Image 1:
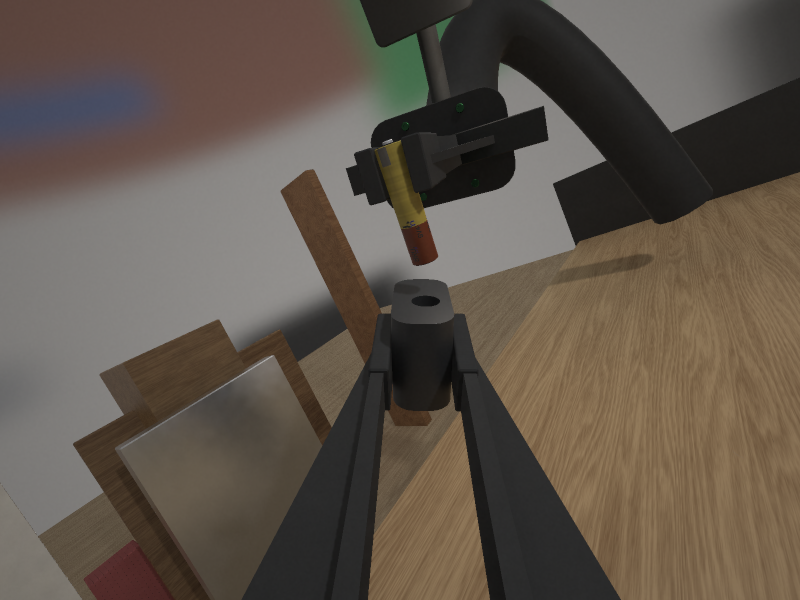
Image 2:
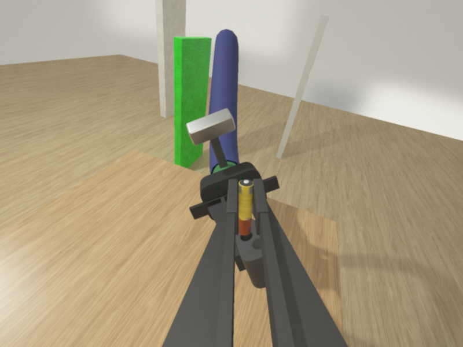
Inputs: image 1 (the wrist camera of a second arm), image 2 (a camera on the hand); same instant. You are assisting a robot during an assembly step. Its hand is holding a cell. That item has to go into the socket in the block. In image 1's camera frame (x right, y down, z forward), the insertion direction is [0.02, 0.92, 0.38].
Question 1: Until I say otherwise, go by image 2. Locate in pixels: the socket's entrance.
(246, 236)
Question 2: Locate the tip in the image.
(244, 231)
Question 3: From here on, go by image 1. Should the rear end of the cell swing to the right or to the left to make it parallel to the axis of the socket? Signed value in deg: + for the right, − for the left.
17.9
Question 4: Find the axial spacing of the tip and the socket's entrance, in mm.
13.6
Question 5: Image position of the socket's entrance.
(425, 300)
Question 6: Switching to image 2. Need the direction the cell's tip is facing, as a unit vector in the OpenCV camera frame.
[-0.01, 0.89, 0.46]
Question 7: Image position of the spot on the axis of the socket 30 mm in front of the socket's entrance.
(236, 209)
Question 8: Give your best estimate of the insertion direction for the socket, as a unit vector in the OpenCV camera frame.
[0.30, 0.83, 0.47]
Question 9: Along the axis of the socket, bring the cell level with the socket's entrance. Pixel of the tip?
(248, 242)
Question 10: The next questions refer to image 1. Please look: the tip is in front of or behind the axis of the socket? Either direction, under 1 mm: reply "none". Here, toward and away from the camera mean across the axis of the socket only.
Behind
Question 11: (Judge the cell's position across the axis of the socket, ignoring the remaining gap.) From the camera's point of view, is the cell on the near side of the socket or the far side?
The far side.
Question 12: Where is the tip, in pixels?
(425, 260)
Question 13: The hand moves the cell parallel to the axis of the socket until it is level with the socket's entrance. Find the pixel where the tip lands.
(425, 293)
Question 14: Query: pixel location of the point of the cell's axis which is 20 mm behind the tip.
(409, 211)
